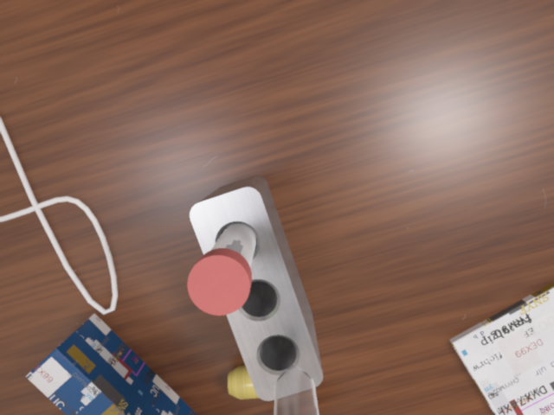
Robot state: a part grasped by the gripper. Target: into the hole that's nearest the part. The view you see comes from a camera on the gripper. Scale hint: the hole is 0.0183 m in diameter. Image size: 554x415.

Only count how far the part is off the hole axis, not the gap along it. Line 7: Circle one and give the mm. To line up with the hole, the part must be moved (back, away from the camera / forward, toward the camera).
Forward, toward the camera, 1.2 mm
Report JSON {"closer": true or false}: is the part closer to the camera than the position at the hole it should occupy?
{"closer": false}
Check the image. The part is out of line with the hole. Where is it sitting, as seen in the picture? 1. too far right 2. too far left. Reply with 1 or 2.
1
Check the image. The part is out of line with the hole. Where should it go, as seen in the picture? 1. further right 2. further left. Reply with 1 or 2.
2
